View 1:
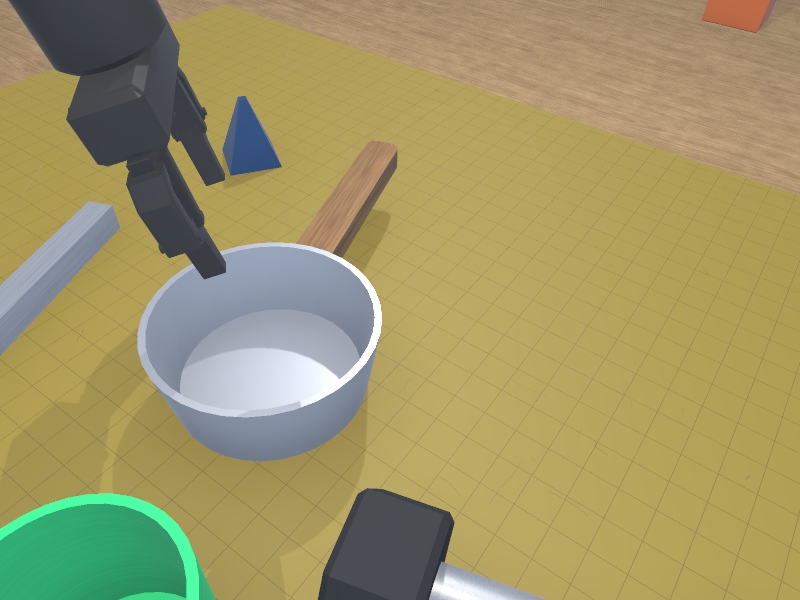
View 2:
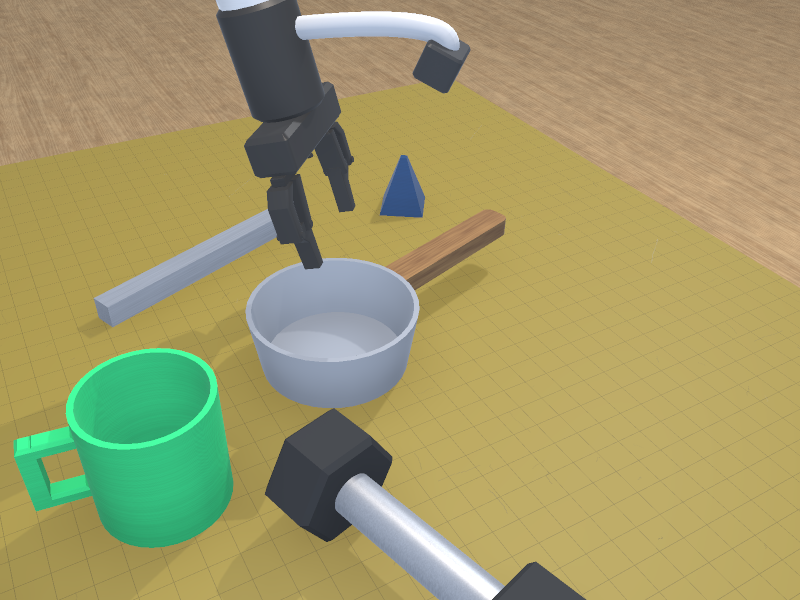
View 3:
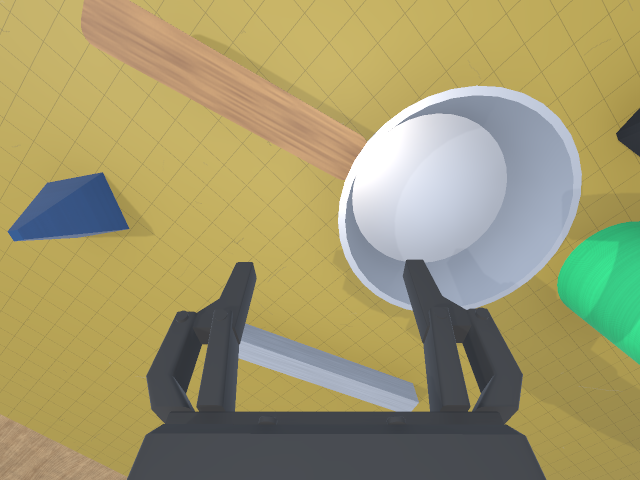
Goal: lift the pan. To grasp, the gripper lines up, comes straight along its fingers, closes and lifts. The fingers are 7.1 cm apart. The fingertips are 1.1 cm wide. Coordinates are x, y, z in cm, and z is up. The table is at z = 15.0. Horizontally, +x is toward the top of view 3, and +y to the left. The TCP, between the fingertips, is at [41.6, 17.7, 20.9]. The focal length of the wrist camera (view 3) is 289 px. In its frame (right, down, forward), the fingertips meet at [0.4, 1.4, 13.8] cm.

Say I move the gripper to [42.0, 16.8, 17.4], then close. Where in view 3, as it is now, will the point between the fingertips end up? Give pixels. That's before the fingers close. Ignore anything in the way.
[342, 233]

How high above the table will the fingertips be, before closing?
2.4 cm

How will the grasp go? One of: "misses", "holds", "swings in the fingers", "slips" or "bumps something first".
swings in the fingers
